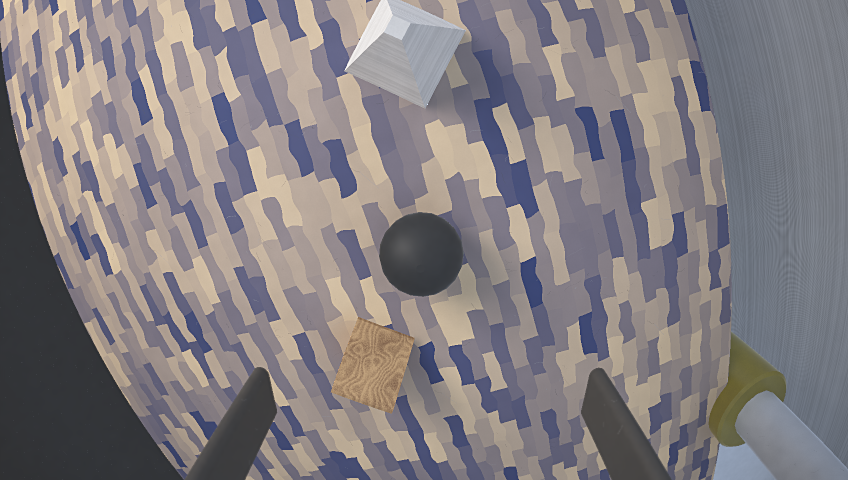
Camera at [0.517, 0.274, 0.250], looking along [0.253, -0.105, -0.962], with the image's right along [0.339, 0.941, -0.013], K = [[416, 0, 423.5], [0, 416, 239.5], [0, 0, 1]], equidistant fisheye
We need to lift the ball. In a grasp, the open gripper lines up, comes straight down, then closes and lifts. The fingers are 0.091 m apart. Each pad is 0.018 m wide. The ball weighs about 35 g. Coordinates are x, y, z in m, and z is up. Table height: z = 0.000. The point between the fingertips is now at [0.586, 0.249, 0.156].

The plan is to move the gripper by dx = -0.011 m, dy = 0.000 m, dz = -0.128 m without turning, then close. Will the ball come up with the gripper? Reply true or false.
true

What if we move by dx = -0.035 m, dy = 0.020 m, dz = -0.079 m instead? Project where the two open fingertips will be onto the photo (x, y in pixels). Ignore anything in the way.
[339, 205] and [549, 205]

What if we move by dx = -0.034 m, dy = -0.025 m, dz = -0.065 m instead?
[244, 248] and [456, 249]

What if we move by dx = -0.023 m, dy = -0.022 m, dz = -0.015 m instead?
[205, 320] and [486, 328]

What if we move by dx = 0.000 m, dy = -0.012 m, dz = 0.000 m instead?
[244, 397] and [546, 404]

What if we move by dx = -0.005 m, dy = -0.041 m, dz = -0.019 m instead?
[196, 370] and [445, 386]

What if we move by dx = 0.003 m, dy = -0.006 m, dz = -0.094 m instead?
[328, 285] and [511, 286]
